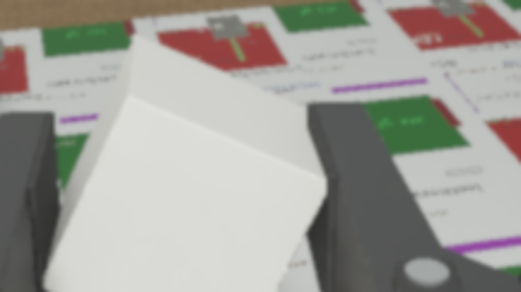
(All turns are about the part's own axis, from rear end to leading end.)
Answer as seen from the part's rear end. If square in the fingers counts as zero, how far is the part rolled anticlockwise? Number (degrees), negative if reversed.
-25.9
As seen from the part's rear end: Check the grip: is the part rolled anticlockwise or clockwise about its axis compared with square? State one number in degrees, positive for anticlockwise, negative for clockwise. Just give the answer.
-25.9
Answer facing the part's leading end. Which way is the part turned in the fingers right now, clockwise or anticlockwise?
anticlockwise
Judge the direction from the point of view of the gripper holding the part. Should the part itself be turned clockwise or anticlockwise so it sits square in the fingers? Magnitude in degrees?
anticlockwise, 25.9°
